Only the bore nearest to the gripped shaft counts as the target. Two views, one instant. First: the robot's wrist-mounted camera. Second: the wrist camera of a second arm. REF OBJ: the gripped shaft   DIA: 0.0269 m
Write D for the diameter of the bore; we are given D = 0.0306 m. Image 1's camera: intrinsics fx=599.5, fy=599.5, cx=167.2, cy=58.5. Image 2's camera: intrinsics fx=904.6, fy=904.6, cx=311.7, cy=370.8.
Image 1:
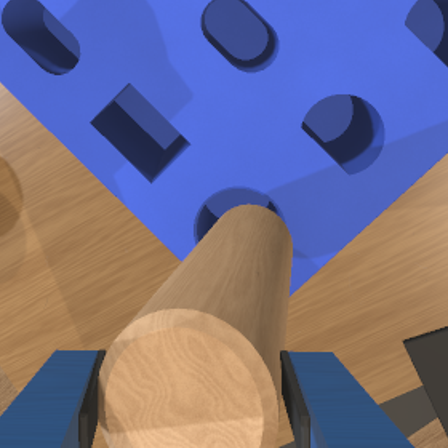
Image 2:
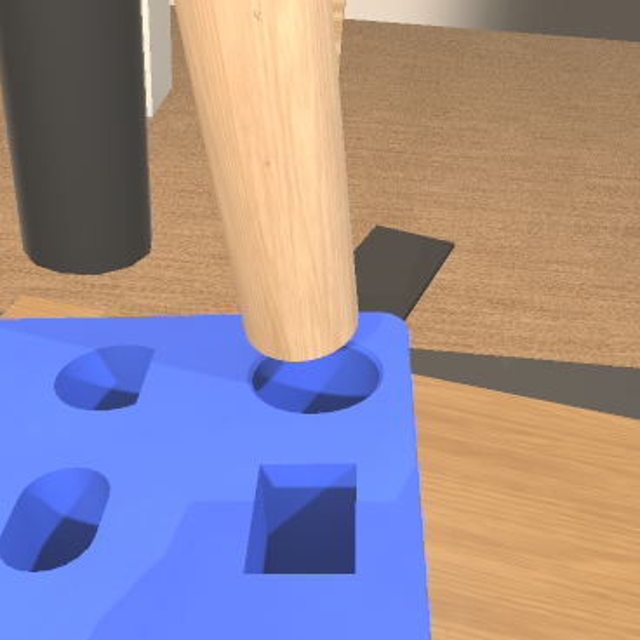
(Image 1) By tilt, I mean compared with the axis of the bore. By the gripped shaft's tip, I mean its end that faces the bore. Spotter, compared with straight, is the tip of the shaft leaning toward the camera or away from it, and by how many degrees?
Away from the camera, 12°
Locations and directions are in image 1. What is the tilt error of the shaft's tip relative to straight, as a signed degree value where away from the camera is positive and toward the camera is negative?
+12°
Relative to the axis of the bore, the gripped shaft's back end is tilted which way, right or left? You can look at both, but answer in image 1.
Left
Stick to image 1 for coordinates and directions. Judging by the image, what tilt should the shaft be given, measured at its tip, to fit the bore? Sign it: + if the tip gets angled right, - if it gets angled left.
-6°
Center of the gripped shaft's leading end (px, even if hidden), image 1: (251, 244)
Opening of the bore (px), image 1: (239, 231)
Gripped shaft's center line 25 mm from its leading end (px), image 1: (244, 261)
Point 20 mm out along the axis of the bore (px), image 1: (241, 255)
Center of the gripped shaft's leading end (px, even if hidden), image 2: (302, 325)
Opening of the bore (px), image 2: (315, 373)
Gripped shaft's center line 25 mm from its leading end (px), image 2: (289, 242)
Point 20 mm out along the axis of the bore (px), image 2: (311, 300)
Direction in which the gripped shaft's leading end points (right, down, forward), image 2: [0.10, 0.68, 0.73]
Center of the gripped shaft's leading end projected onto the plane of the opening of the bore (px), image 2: (304, 367)
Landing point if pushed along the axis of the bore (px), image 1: (250, 231)
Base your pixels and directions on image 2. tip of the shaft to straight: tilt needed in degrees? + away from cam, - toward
-13°
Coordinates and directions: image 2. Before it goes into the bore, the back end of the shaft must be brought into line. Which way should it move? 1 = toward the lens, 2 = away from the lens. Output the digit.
2
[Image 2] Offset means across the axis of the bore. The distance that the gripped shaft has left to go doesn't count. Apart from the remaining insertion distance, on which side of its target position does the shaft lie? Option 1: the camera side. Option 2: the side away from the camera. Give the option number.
2
